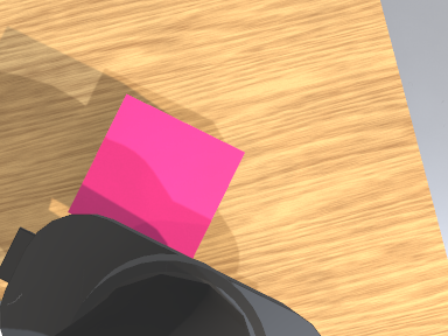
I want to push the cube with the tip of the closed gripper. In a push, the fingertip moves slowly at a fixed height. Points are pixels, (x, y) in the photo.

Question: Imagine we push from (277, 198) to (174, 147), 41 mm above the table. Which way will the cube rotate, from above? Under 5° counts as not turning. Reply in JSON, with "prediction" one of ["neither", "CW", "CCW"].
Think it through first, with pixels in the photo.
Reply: In the photo, it goes mostly left.
The center of mass is at (156, 184).
The push's line passes above the center of mass.
Pushing left, above the center of mass, turns it counterclockwise.
Answer: {"prediction": "CCW"}
